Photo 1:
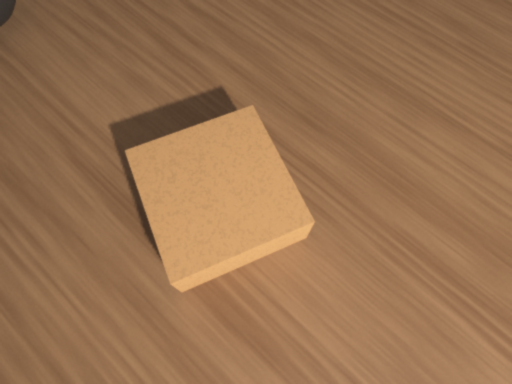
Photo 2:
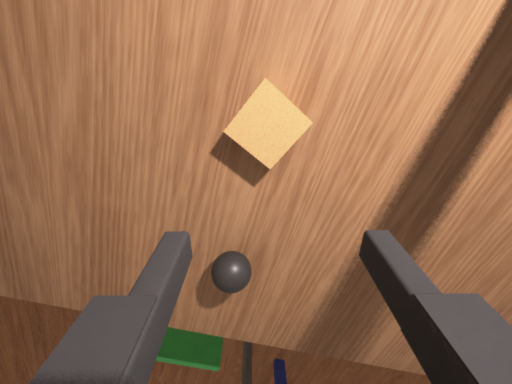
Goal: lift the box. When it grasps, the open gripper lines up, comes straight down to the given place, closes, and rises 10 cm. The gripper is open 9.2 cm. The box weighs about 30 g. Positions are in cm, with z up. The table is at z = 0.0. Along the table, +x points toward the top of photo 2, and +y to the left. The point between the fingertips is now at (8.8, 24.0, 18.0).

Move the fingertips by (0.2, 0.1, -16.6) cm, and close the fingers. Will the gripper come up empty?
Yes.
